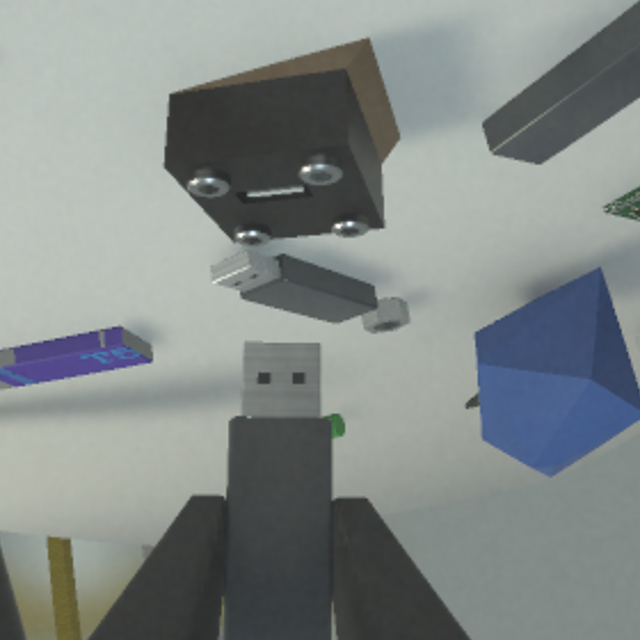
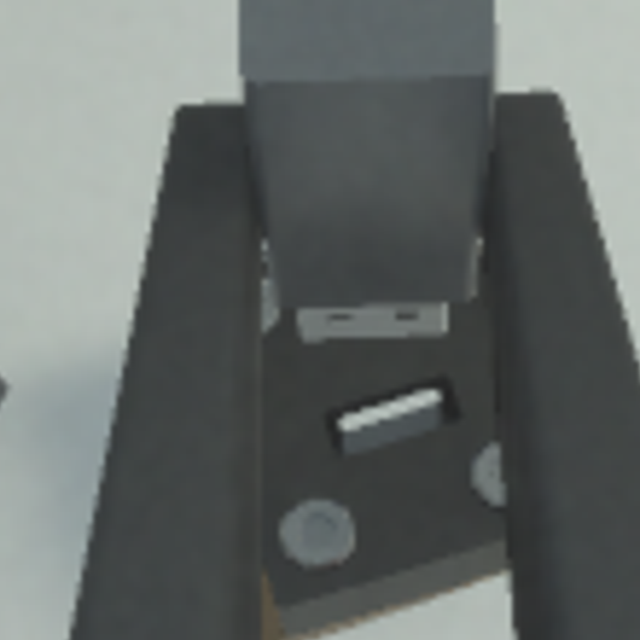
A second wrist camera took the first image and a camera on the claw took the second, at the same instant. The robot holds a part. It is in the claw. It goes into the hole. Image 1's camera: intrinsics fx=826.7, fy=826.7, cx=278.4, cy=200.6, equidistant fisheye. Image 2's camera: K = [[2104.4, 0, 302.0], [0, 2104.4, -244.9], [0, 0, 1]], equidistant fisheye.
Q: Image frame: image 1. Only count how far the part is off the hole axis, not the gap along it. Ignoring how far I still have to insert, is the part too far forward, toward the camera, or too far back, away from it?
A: It's too far back.
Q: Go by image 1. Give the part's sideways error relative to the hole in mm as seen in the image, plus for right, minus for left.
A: +1.4 mm
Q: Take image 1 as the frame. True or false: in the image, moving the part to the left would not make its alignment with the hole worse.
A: True
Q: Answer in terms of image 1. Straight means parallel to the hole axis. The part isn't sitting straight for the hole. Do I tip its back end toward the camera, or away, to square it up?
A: Away
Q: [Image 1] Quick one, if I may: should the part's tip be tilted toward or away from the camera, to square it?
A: Toward
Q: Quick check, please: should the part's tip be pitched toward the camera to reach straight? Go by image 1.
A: Yes
